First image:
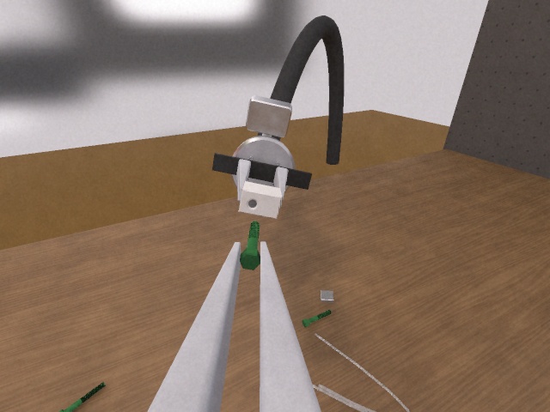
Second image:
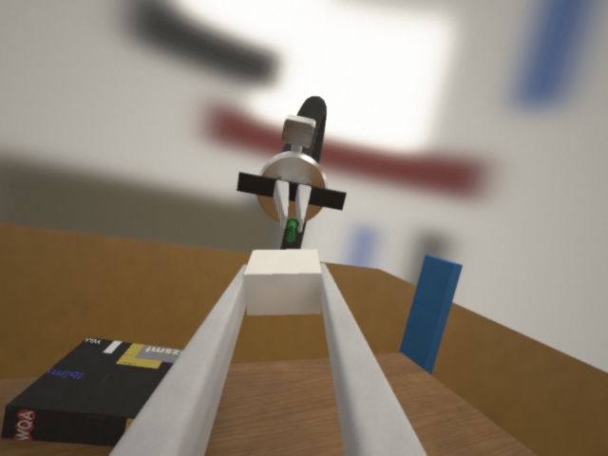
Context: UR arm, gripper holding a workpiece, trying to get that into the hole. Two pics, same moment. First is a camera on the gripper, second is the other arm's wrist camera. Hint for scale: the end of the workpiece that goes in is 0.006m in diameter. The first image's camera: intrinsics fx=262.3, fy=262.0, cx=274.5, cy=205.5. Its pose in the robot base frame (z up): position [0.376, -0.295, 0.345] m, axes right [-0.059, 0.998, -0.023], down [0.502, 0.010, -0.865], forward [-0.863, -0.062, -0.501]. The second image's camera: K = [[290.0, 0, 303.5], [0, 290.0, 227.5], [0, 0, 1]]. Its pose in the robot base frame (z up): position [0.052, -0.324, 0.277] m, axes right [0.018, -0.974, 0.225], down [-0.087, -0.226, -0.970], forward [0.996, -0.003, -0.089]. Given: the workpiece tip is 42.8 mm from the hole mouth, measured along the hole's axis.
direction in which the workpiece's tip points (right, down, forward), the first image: [-0.01, -0.36, 0.93]
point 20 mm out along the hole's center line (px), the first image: (251, 213)
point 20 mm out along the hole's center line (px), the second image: (297, 253)
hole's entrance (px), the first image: (252, 204)
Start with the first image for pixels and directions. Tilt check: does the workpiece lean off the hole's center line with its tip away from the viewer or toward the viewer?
toward
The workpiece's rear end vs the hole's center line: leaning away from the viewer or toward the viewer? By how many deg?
away, 2°
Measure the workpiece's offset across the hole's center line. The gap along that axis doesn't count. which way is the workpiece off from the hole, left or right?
right
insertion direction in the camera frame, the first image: [-0.03, -0.32, 0.95]
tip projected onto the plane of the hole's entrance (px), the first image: (257, 204)
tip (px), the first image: (255, 225)
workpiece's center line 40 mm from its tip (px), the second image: (292, 223)
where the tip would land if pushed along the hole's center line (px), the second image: (289, 266)
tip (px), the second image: (291, 238)
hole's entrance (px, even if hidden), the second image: (297, 268)
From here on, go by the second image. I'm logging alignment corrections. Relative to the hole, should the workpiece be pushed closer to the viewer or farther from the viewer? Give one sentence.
It should be pushed farther from the viewer.
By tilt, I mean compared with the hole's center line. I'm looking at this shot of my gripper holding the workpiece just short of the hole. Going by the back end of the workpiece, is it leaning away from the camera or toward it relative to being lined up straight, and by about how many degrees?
Away from the camera, 2°
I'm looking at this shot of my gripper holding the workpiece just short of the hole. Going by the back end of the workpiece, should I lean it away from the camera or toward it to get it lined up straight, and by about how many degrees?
Toward the camera, 2°
